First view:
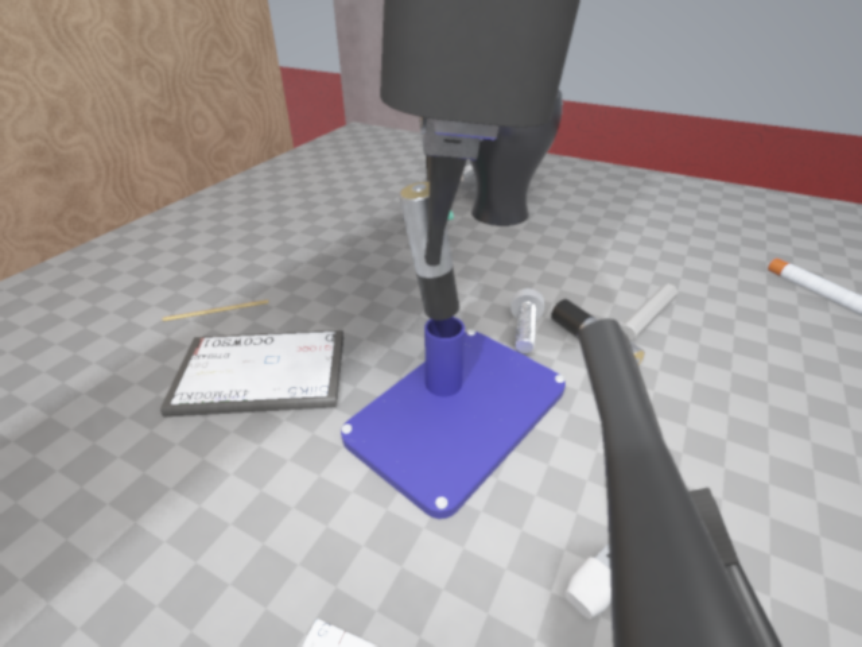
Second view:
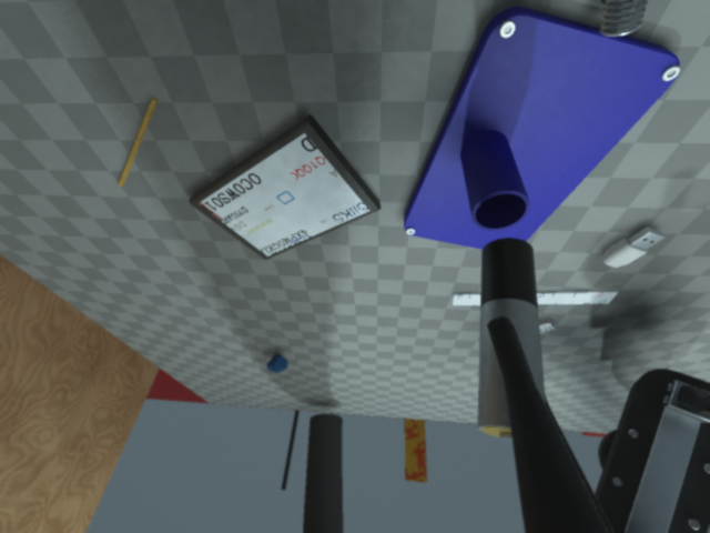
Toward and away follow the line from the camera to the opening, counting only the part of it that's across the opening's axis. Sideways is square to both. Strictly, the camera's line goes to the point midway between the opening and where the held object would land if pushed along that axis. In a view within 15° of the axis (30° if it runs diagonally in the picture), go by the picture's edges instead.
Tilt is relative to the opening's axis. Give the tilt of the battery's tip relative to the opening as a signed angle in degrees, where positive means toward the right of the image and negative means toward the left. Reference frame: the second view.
+9°
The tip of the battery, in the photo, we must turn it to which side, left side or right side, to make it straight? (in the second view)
left
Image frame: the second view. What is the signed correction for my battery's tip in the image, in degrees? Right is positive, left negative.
-9°
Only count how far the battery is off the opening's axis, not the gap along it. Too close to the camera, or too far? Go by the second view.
Too far.
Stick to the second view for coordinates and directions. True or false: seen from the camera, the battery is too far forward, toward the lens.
False
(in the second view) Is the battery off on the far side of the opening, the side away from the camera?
Yes
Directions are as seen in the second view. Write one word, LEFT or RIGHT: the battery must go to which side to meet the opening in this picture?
RIGHT
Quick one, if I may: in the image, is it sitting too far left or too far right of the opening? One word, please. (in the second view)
left
